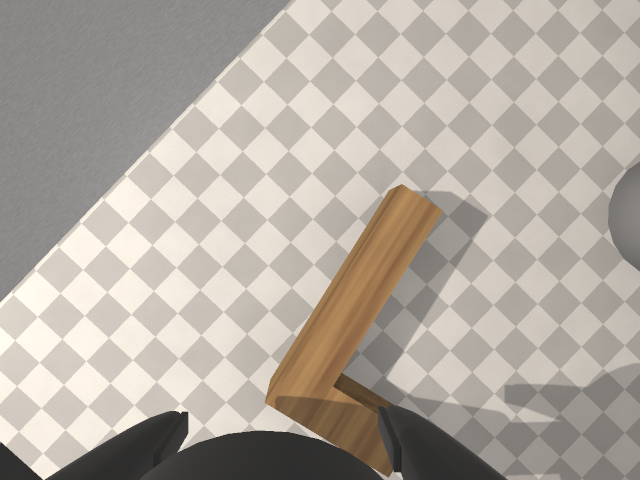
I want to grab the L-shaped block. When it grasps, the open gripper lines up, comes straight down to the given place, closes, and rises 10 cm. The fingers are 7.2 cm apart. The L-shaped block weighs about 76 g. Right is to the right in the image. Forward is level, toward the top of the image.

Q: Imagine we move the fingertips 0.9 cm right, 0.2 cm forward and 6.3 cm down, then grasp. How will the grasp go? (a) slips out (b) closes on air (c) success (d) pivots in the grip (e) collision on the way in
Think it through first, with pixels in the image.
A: Open fingertips: [238, 363] and [373, 360]
Their height above the table: 0.9 cm
Way in: clear.
The fingers overlap it by 2.3 cm from their tips.
Width at the pads: 3.3 cm
Once gripped, the pads press on it about 25° from head-on.
Weight: about 76 g
Center of mass: [352, 333], 3.0 cm horizontally from the middle of where it's gripped
The pads can hold that.
Answer: c

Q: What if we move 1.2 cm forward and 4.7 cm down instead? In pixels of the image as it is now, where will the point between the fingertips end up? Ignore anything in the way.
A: [289, 352]

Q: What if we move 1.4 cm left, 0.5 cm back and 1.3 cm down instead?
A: [251, 417]

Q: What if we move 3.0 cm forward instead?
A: [283, 340]
